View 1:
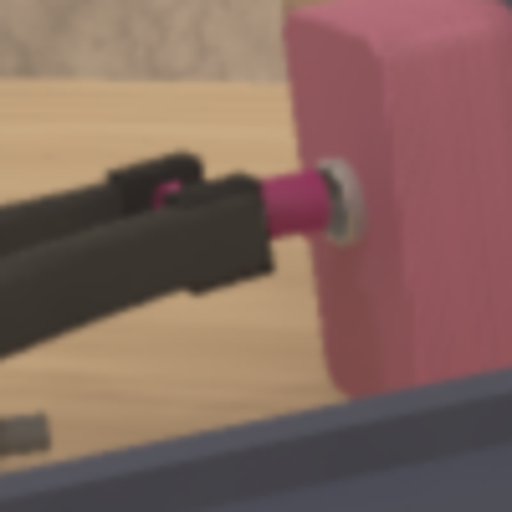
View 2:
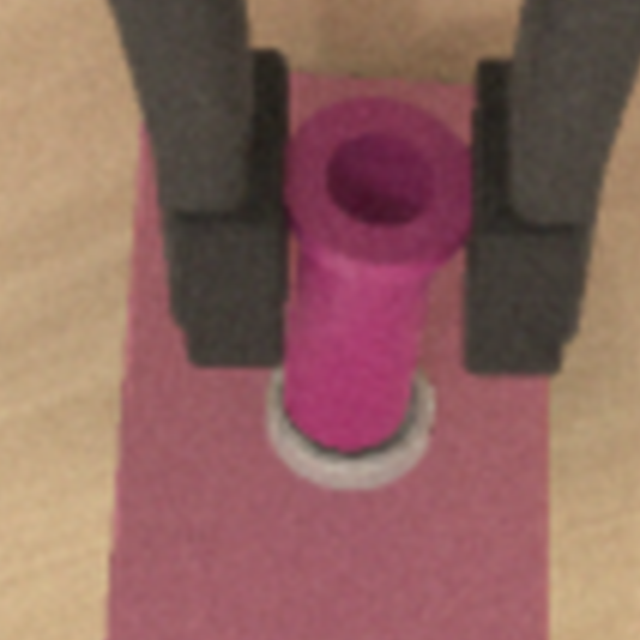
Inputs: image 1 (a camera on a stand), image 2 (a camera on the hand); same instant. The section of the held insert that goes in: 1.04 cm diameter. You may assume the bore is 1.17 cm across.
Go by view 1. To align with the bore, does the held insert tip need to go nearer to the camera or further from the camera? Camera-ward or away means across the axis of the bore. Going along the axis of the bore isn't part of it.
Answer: further

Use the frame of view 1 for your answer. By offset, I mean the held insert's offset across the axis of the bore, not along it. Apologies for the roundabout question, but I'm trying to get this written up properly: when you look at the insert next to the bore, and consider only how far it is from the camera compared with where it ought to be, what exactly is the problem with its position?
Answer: It's too close to the camera

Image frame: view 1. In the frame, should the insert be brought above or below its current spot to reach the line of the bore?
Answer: Below

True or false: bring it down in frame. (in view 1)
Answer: True

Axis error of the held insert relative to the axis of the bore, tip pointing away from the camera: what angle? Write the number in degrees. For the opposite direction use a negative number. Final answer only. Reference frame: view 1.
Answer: -2
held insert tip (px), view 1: [316, 199]
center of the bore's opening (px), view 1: [331, 204]
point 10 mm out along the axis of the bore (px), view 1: [276, 217]
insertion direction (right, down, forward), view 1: [0.87, -0.25, 0.43]
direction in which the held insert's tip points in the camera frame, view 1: [0.89, -0.21, 0.40]
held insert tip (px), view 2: [345, 393]
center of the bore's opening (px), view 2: [350, 398]
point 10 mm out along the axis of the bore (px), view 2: [356, 320]
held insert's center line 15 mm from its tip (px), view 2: [364, 275]
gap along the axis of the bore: 3 mm
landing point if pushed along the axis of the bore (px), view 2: [343, 413]
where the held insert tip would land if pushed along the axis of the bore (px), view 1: [331, 195]
